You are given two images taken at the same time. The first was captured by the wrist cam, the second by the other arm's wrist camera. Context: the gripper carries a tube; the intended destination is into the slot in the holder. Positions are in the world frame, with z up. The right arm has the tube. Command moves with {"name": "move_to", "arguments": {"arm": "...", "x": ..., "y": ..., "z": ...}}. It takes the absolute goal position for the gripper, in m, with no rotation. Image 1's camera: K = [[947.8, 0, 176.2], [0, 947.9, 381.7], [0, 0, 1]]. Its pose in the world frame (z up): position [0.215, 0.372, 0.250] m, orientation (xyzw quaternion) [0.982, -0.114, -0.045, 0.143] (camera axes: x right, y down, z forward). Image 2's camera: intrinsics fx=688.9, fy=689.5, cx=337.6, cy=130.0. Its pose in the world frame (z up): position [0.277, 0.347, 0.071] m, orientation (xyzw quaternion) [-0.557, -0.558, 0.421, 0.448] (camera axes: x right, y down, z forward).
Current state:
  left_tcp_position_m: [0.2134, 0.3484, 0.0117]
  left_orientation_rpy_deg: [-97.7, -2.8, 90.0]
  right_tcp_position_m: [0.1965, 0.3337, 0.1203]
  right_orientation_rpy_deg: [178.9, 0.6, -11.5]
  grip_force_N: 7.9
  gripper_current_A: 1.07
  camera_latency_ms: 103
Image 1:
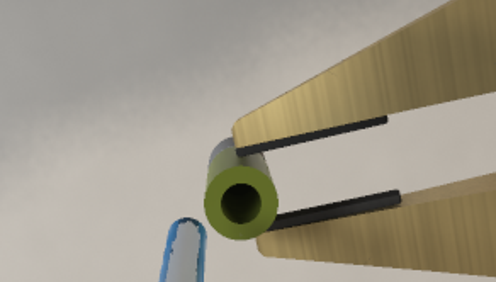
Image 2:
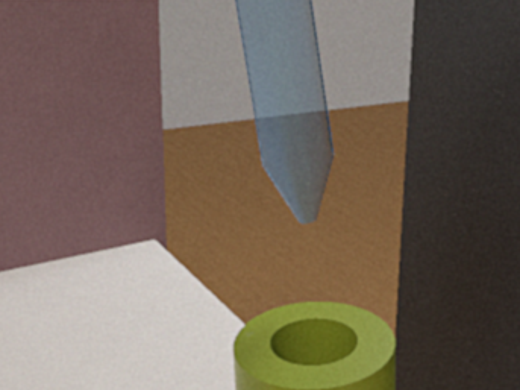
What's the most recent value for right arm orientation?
[178.9, 0.6, -11.5]
